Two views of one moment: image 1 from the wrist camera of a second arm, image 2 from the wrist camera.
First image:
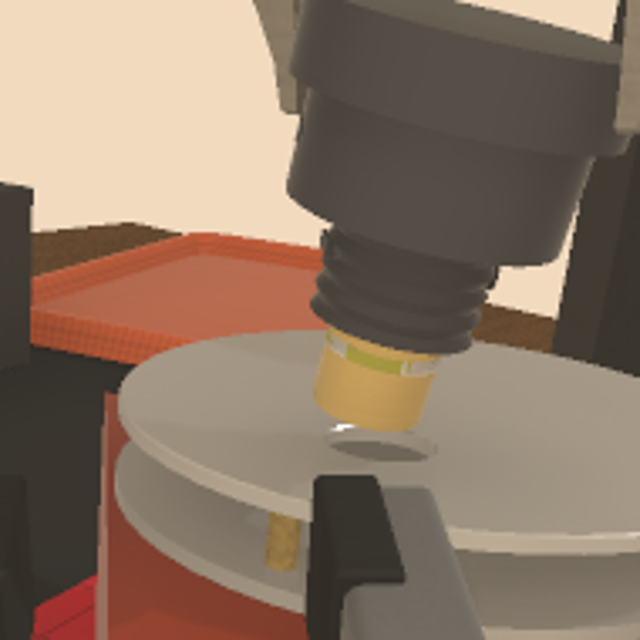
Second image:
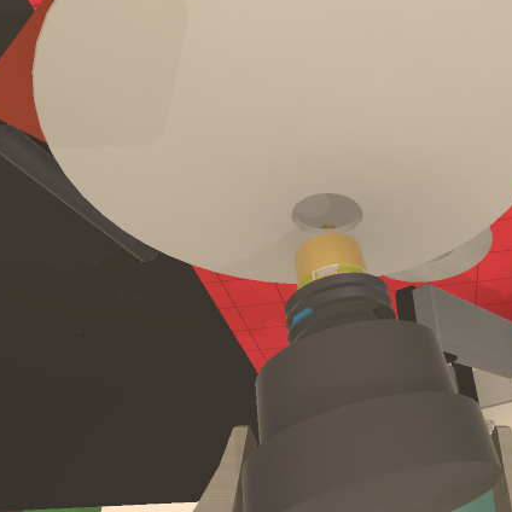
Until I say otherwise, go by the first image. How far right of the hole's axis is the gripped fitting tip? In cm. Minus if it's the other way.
-0.30

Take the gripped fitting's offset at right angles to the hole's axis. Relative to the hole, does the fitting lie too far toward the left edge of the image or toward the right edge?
It lies too far toward the left edge.

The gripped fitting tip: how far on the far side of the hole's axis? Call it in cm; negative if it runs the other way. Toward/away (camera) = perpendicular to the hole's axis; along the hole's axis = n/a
-0.51

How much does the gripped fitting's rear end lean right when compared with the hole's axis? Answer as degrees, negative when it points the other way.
8

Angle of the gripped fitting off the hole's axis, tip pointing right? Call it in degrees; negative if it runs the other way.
-8

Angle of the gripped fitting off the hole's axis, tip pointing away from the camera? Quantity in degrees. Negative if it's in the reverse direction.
5

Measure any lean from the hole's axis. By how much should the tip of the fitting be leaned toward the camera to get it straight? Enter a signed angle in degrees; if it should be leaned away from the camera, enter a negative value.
5°
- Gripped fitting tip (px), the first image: (365, 407)
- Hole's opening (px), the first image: (380, 442)
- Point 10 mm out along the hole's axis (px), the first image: (388, 381)
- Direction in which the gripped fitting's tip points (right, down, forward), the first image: [-0.19, 0.84, 0.50]
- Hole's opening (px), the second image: (327, 216)
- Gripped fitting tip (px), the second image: (327, 253)
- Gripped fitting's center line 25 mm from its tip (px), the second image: (346, 347)
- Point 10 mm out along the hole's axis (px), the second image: (327, 249)
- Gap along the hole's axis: 0.69 cm
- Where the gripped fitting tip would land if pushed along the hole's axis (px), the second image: (327, 231)
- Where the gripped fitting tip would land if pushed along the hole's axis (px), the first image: (359, 450)

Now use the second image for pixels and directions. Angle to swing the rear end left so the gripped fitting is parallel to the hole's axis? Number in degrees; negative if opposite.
10
